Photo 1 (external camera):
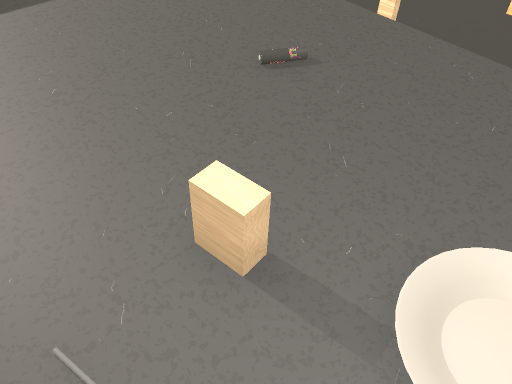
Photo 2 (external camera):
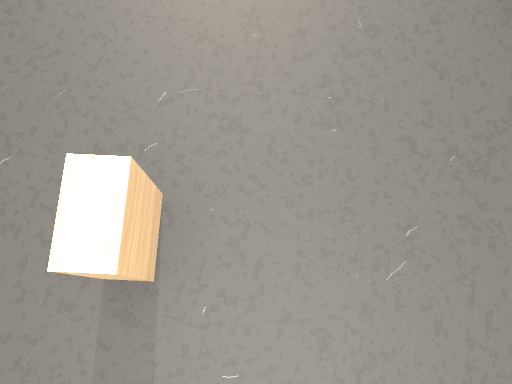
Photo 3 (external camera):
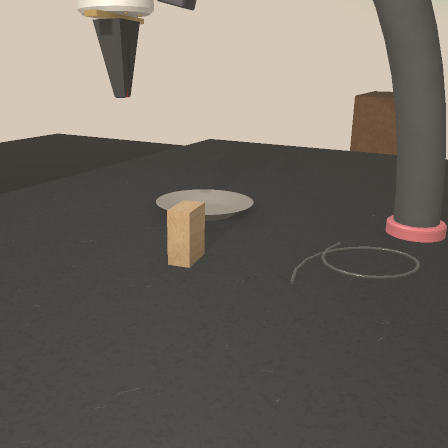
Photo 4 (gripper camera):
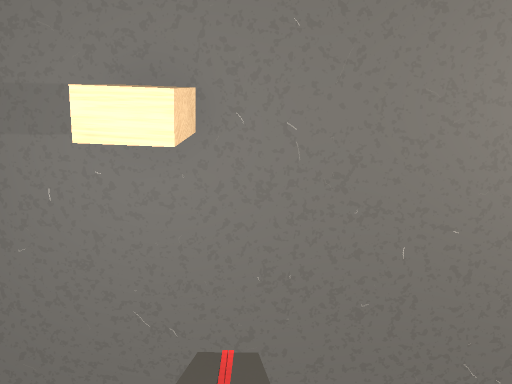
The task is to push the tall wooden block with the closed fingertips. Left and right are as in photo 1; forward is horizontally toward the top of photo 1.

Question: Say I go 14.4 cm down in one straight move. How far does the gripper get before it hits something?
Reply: All the way
